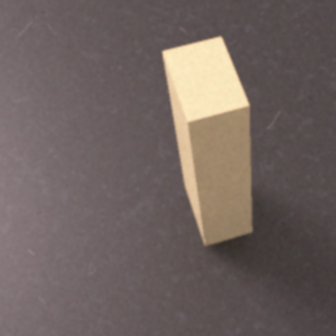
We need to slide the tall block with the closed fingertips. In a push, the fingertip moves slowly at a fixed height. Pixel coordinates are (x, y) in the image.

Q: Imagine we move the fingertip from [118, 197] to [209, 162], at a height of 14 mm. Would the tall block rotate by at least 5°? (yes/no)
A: yes
